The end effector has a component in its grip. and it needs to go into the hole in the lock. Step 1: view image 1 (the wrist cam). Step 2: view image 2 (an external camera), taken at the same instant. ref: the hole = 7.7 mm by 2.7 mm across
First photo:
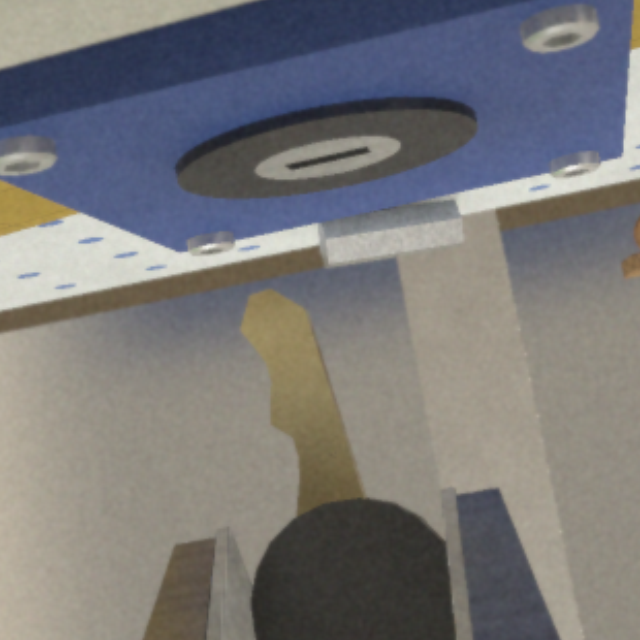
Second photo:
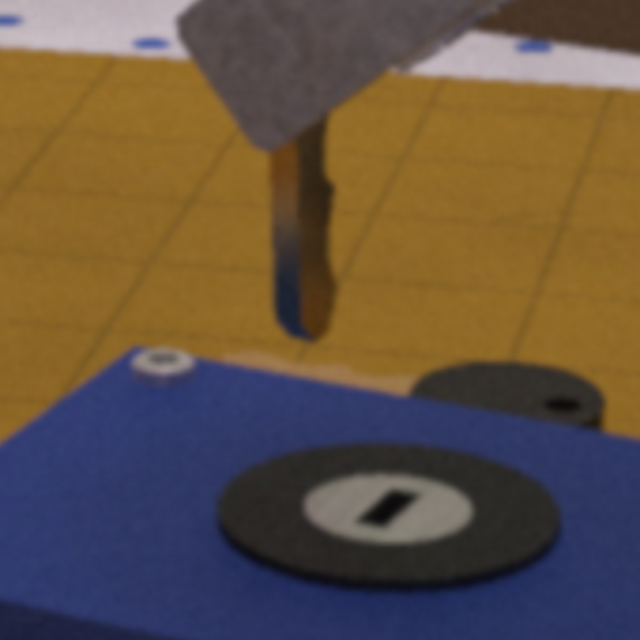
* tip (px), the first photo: [262, 293]
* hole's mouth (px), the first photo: [328, 158]
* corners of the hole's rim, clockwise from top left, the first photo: [284, 164], [366, 145], [371, 152], [290, 170]
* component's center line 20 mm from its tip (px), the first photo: [322, 487]
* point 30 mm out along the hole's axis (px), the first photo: [389, 488]
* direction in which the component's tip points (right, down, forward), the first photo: [-0.30, -0.93, 0.20]
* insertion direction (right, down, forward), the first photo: [-0.18, -0.97, 0.17]
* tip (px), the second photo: [309, 334]
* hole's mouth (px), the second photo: [388, 508]
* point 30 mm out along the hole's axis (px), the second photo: [398, 155]
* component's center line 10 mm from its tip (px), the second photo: [306, 227]
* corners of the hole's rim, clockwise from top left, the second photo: [353, 522], [391, 488], [422, 494], [384, 529]
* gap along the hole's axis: 9 mm
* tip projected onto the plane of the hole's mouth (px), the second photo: [307, 435]
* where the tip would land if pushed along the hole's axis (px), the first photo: [247, 205]
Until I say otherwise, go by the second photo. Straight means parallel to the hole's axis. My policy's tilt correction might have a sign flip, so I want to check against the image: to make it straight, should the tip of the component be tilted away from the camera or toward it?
The tip should be tilted toward the camera.
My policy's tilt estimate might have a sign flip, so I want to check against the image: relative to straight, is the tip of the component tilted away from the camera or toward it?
The tip is tilted away from the camera.
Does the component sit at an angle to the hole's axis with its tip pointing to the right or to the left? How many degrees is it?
2.2 deg right
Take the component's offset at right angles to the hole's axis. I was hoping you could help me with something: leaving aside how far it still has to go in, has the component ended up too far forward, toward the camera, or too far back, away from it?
back
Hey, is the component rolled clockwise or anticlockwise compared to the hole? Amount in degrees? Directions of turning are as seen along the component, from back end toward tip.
2.9 deg clockwise
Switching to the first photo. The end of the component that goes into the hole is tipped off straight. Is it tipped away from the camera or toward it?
away
